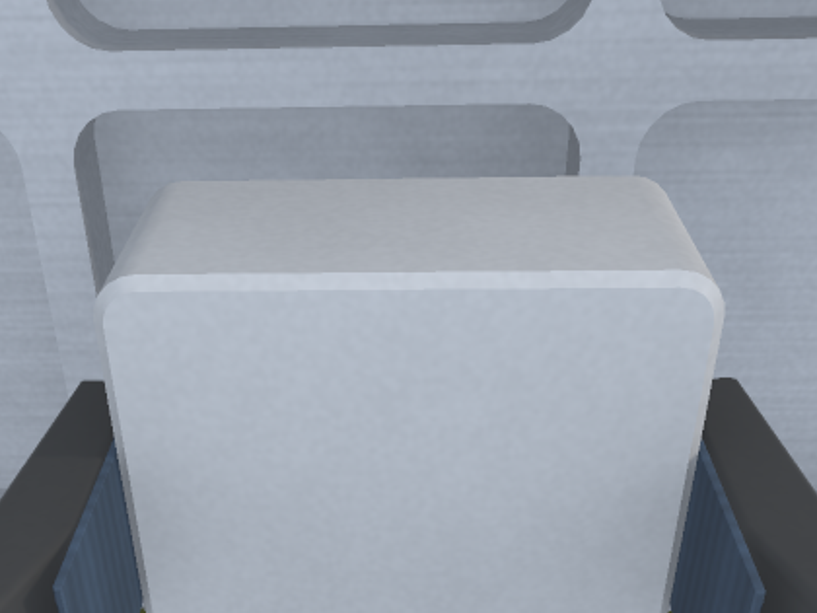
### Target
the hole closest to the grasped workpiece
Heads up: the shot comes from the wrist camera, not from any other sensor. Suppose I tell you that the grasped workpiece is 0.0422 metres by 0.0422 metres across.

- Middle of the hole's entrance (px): (331, 345)
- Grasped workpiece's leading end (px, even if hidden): (403, 408)
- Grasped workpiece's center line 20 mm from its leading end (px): (403, 538)
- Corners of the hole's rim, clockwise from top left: (64, 110), (585, 102), (543, 531), (137, 529)
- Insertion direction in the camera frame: [0.04, -0.60, 0.80]
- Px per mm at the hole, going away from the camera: 9.2
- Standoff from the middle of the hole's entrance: 11.4 mm
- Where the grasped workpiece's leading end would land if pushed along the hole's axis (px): (404, 351)
